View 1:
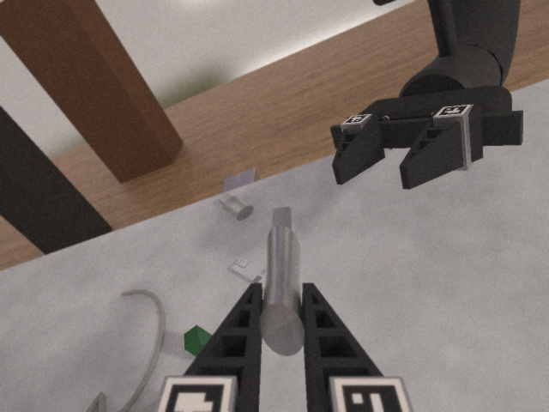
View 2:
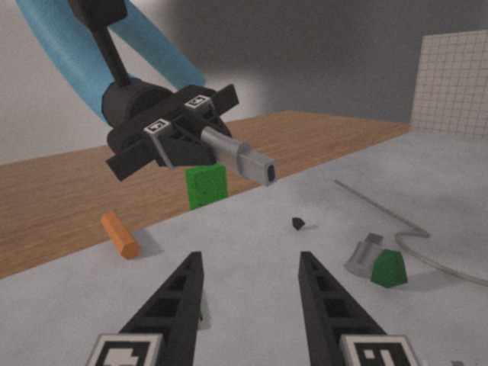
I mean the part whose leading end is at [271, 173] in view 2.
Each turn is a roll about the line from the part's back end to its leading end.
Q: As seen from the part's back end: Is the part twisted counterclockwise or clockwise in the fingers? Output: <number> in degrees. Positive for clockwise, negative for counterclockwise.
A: -10

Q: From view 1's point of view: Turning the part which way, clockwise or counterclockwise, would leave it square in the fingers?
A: clockwise

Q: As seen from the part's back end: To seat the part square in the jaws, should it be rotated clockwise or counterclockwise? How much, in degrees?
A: 10° clockwise
